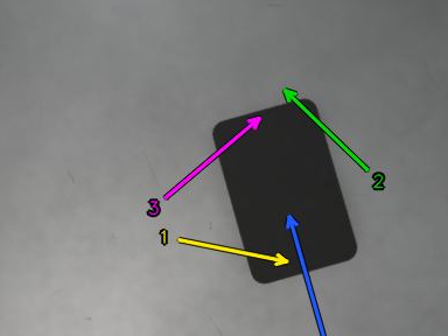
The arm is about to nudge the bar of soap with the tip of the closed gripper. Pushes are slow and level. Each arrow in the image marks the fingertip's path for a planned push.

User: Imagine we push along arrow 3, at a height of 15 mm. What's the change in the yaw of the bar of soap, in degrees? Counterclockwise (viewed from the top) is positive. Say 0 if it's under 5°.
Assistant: -34
